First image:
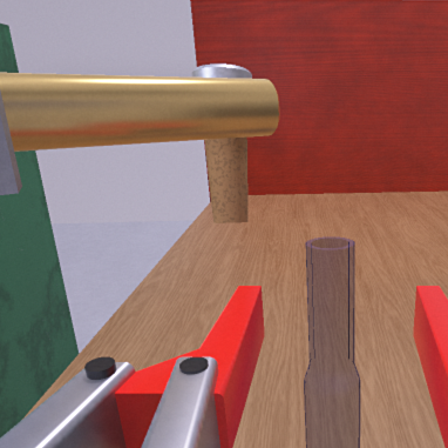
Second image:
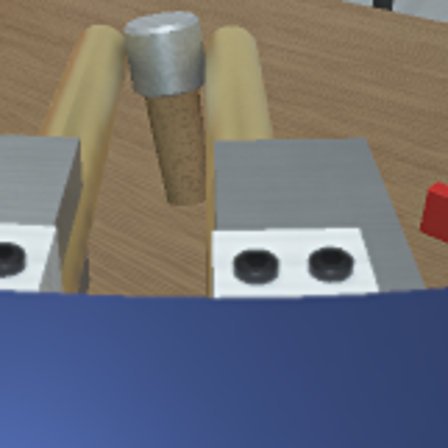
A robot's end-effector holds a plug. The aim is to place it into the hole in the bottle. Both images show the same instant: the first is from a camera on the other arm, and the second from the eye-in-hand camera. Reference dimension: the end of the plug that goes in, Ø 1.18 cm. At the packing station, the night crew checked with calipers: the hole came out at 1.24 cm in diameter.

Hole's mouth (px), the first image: [330, 243]
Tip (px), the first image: [230, 222]
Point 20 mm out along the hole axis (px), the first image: [329, 179]
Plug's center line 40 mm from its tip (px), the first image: [222, 78]
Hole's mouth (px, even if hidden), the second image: [236, 171]
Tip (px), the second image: [188, 196]
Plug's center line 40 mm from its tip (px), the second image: [161, 29]
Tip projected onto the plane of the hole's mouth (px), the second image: [188, 230]
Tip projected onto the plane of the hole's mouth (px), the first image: [233, 252]
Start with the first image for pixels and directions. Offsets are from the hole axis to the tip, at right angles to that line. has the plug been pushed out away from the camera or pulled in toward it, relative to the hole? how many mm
pulled in toward the camera, 6.8 mm
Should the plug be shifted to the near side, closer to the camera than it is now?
No
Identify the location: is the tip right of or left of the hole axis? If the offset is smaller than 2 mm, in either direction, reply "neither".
Left
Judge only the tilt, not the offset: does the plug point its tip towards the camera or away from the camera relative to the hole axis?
Towards
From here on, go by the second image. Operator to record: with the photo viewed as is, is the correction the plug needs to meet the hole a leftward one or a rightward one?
Rightward
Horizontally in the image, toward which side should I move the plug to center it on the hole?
The right.
